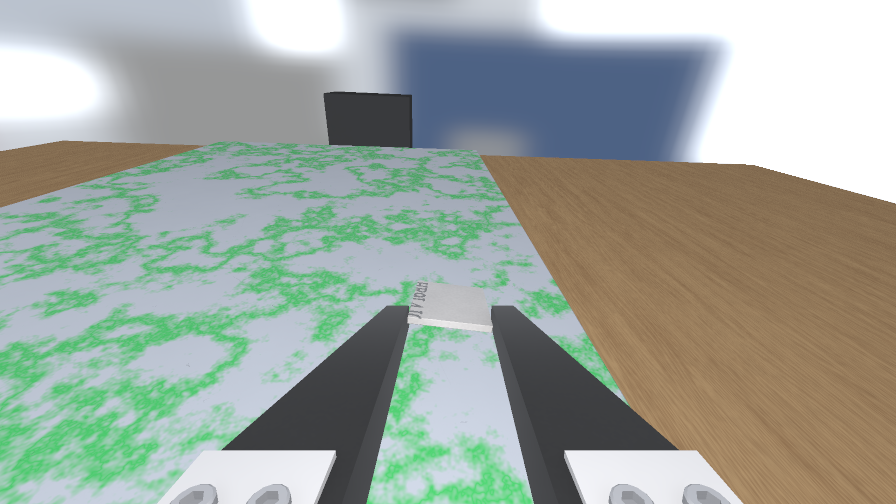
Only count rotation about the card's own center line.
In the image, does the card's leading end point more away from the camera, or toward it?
away

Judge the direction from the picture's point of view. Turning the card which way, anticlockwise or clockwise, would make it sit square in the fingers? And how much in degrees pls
7° anticlockwise

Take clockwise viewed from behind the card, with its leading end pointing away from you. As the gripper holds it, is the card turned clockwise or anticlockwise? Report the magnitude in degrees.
7° clockwise
